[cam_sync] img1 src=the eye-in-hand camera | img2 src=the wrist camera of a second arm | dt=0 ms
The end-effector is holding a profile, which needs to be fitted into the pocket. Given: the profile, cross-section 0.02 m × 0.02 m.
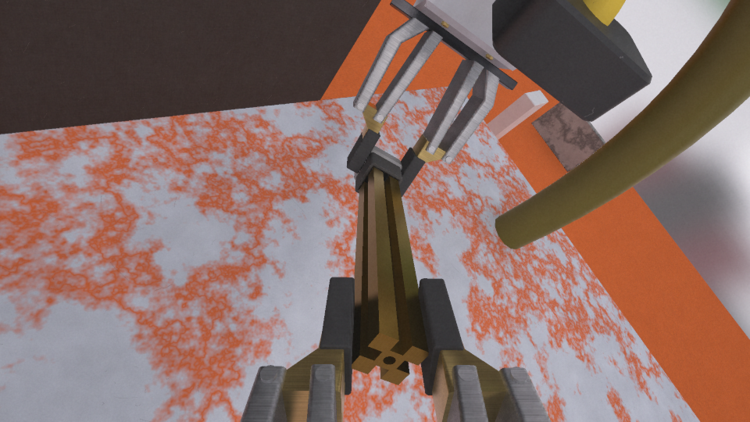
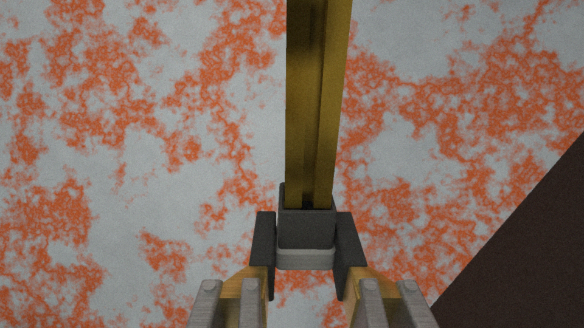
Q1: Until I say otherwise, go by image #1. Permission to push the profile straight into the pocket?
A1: Yes. It's lined up and straight, so push it straight in.

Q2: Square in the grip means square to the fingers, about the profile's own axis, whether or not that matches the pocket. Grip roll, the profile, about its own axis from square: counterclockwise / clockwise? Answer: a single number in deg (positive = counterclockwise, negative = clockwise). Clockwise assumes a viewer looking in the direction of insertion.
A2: -29
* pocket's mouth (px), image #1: (378, 185)
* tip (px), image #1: (378, 185)
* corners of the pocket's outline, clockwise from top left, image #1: (373, 166), (398, 180), (383, 202), (358, 189)
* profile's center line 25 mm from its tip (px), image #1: (379, 202)
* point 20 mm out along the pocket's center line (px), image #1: (379, 198)
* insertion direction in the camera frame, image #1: [-0.02, -0.49, 0.87]
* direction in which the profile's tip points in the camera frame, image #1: [-0.02, -0.49, 0.87]
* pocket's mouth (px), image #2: (306, 195)
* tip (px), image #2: (306, 195)
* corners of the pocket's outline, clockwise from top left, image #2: (284, 184), (324, 184), (331, 209), (283, 208)
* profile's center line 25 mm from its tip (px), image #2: (308, 146)
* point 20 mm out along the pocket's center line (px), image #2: (308, 157)
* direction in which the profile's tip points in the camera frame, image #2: [-0.02, 0.90, 0.44]
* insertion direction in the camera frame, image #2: [-0.02, 0.90, 0.44]
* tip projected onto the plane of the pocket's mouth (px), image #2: (306, 195)
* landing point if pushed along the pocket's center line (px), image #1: (378, 185)

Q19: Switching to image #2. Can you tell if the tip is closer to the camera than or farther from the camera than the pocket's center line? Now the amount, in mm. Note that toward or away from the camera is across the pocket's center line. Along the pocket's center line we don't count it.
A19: 0 mm

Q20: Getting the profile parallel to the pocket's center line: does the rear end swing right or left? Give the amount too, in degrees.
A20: 0°
